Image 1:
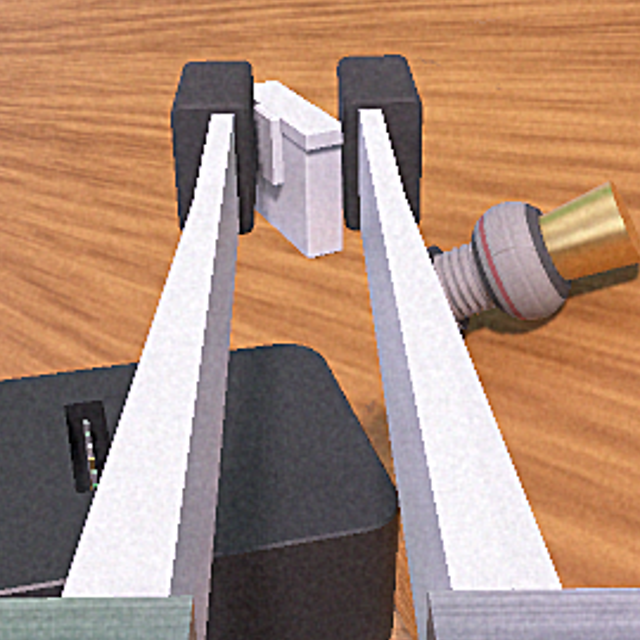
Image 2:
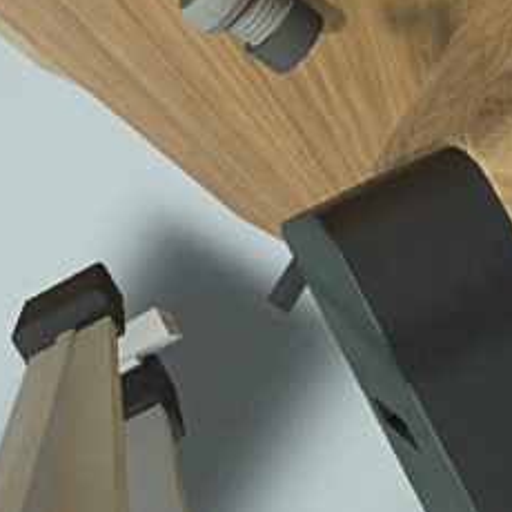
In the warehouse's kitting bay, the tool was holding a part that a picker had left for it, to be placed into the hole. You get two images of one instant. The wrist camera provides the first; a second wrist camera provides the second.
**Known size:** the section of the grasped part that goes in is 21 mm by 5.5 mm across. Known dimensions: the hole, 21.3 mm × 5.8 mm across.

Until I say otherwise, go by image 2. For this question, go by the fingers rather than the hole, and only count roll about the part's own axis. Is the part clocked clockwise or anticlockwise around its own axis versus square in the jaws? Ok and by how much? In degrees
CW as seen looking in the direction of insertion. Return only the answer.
25° anticlockwise
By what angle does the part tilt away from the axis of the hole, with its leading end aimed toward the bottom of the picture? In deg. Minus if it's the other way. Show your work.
Leading end at x=170, y=322
10 mm back along its center line: x=124, y=346
If it were straight, that would be at x=123, y=345
The difference has a component of 1.9 px toward the bottom of the picture
At about 5.24 px/mm, that's 1.9 / 5.24 = 0.4 mm
Its rear end leans asin(0.4 / 10) = 2° that way, so its leading end points toward the top of the picture
Answer: -2
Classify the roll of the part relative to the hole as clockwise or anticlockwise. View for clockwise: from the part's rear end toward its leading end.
anticlockwise
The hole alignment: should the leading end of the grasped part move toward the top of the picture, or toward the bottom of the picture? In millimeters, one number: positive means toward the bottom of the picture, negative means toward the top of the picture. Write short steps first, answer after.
Leading end at x=170, y=322, hole at x=394, y=421
Gap along the axis ≈ 27.8 mm
Pushed straight in, it lands at x=303, y=257
Its miss has a component of 186.7 px toward the top of the picture
Scale that way ≈ 5.79 px/mm
Offset = 186.7 / 5.79 = 32.2 mm
Answer: 32.2
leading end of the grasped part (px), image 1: x=293, y=226
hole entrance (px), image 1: x=90, y=443
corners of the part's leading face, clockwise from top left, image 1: x=247, y=203, x=280, y=196, x=344, y=251, x=308, y=260
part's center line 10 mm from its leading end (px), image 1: x=291, y=162
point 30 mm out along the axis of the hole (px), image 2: x=237, y=492
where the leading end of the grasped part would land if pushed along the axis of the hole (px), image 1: x=292, y=389
